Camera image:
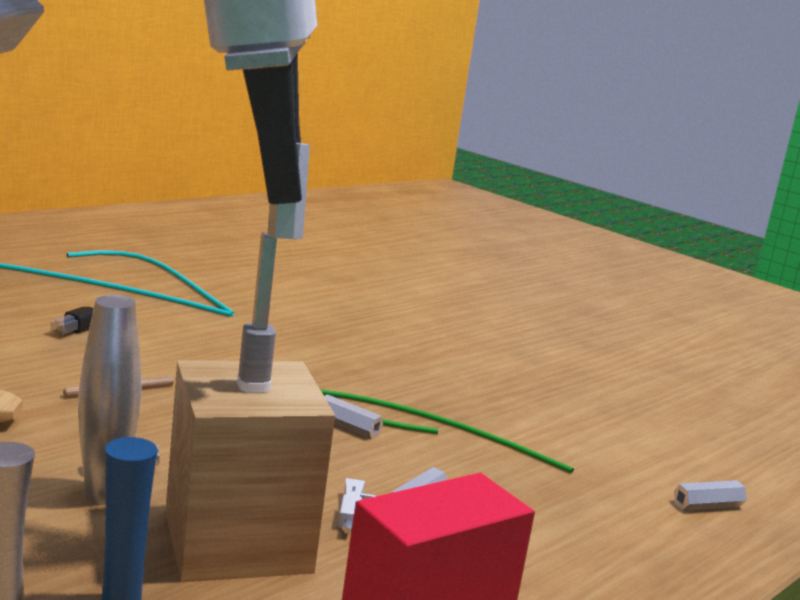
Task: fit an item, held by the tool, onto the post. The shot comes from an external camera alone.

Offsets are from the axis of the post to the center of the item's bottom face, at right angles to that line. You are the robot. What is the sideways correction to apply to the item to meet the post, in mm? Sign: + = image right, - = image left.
-7 mm
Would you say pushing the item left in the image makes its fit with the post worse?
No
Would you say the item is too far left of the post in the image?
No
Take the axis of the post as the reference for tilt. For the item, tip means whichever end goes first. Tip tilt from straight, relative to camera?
9.0° toward the camera.
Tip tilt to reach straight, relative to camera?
9.0° away from the camera.
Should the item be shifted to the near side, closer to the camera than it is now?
No
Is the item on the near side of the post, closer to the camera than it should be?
Yes
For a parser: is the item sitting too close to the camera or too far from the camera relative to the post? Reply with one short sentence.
It is too close to the camera.
